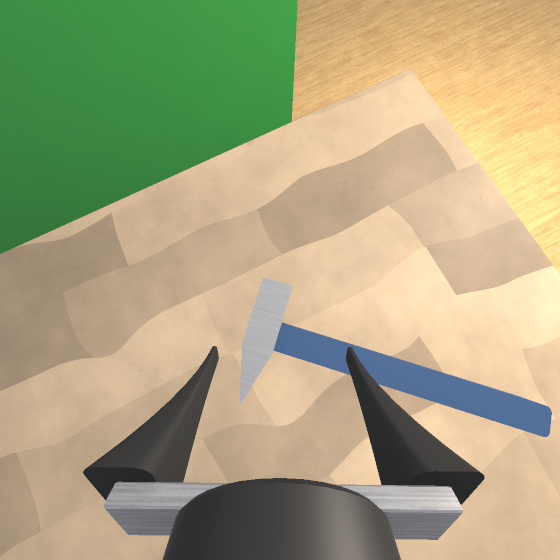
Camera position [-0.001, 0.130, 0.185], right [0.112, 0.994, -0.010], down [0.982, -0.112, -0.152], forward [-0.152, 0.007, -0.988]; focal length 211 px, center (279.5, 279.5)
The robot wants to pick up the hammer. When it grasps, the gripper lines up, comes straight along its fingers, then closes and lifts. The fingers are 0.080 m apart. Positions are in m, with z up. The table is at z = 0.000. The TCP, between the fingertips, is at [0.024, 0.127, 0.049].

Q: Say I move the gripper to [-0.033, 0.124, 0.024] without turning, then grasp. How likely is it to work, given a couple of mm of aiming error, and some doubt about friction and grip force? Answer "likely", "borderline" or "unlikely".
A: unlikely

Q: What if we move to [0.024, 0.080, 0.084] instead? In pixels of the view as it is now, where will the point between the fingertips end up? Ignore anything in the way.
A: [179, 378]

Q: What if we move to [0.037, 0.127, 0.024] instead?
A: [284, 364]

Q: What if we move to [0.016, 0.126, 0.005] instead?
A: [280, 333]
